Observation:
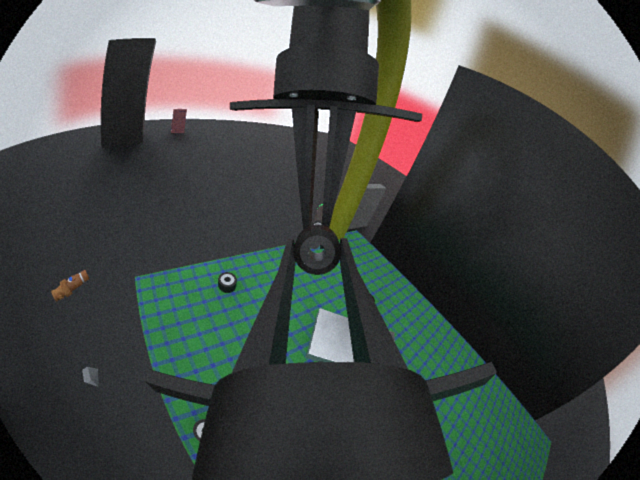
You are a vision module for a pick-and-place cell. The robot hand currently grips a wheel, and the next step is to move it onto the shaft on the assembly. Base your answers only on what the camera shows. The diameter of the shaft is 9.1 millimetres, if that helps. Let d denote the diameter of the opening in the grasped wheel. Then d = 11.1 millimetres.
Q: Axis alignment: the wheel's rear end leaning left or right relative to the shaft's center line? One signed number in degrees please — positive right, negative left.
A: 3
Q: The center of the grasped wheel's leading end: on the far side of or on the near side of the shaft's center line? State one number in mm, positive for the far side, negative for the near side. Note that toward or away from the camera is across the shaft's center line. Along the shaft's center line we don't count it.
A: 0.6
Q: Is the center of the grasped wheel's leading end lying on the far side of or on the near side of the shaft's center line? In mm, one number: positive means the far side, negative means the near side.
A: 0.6
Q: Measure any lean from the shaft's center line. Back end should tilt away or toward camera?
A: away
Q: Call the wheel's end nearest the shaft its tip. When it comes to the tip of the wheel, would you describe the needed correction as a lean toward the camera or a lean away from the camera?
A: Toward
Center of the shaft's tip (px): (313, 243)
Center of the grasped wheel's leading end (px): (317, 245)
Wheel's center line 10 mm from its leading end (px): (317, 249)
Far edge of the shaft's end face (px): (312, 249)
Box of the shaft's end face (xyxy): [307, 237, 320, 249]
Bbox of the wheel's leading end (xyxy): [295, 224, 338, 265]
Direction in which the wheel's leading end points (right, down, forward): [-0.02, -0.24, 0.97]
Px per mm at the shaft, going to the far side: 1.3
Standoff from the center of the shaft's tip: 1.5 mm
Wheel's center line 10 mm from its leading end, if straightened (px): (316, 250)
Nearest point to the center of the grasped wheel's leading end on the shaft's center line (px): (313, 243)
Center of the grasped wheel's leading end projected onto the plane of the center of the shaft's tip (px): (317, 244)
